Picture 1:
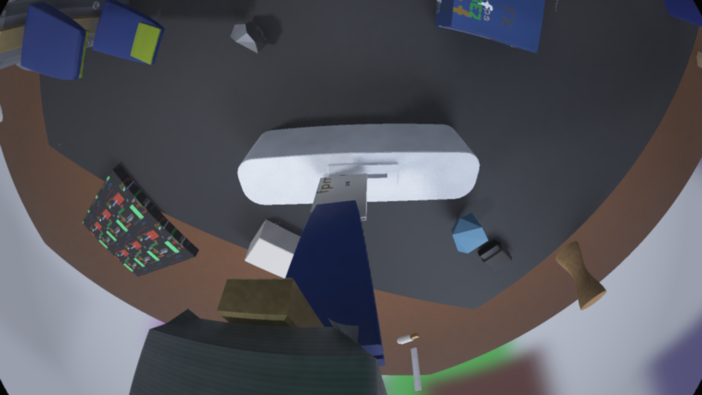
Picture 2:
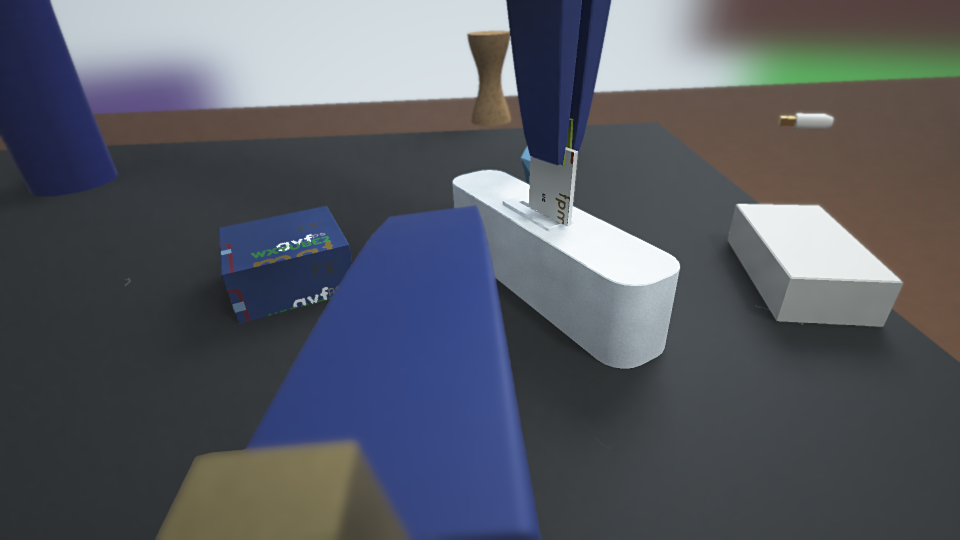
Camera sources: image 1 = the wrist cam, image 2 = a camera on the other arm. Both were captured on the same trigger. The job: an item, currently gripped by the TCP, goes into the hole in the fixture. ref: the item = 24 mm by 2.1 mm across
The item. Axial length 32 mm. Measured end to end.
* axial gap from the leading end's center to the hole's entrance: 1 mm
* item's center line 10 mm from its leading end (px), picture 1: (341, 188)
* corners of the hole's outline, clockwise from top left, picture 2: (518, 201), (523, 200), (556, 218), (551, 220)
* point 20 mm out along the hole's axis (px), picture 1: (364, 201)
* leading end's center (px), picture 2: (549, 215)
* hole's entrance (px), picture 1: (363, 176)
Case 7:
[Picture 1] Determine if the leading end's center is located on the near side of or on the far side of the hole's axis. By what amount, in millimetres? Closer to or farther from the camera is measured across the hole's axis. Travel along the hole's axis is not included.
0 mm
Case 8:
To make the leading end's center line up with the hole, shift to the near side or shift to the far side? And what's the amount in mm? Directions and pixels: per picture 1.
0 mm
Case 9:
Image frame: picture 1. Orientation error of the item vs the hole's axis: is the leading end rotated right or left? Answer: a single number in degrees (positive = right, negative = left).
4
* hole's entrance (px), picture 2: (536, 209)
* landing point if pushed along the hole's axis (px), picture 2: (548, 217)
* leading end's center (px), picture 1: (343, 177)
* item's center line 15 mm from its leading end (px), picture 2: (551, 183)
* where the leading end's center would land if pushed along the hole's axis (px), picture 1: (343, 176)
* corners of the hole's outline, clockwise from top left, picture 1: (339, 175), (387, 173), (387, 177), (339, 179)
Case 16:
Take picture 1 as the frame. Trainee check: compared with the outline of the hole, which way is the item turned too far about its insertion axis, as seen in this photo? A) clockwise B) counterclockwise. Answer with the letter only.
B
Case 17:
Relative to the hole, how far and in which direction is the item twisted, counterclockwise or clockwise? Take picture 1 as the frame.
It's twisted 6° counterclockwise.
